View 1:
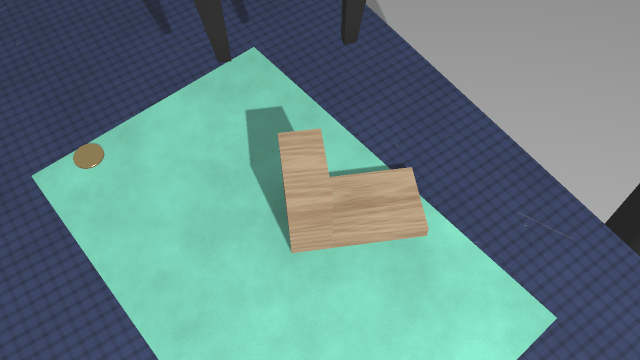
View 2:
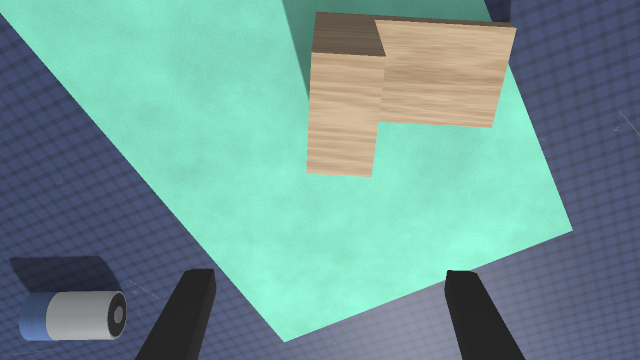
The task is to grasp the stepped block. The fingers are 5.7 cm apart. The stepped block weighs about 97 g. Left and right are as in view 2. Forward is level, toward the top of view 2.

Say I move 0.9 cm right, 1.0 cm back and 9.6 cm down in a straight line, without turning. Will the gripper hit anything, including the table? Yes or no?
No
